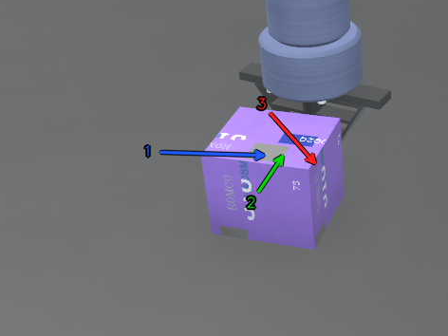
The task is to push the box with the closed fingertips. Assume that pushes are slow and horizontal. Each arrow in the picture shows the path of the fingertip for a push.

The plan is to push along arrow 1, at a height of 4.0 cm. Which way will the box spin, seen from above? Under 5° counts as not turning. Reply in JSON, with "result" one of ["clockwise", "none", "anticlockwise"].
{"result": "none"}
